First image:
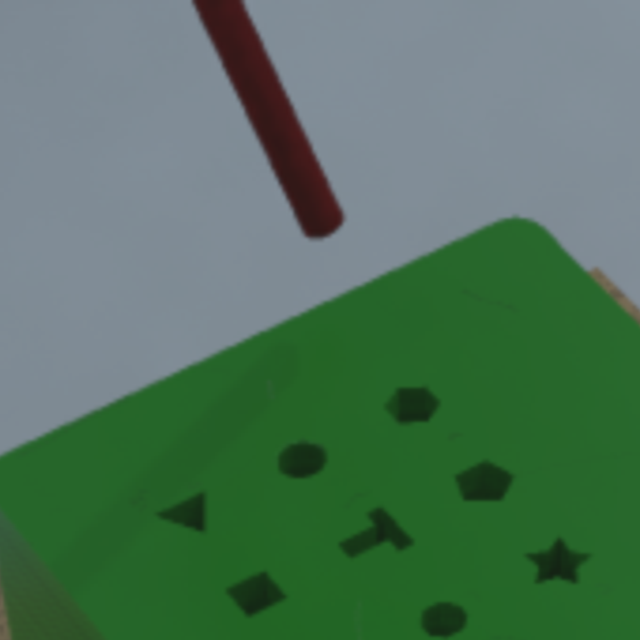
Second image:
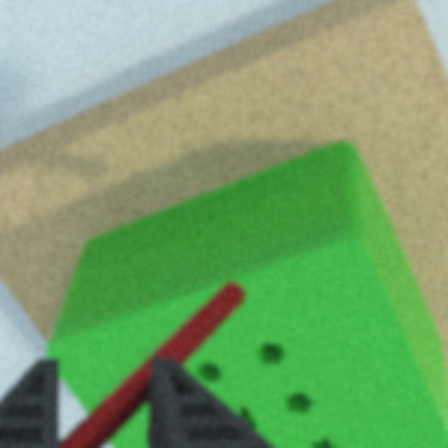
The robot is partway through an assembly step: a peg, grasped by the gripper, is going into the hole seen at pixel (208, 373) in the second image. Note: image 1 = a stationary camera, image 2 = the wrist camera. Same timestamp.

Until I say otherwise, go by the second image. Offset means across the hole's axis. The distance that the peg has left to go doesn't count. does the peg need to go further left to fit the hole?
yes

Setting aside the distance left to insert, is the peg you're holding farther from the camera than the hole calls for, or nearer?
Nearer

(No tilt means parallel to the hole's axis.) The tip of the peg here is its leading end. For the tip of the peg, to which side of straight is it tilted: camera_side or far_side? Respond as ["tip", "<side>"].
["tip", "far_side"]

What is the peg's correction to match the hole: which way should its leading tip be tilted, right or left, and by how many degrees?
Left, 19 degrees

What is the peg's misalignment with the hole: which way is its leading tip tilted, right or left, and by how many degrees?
Right, 19 degrees
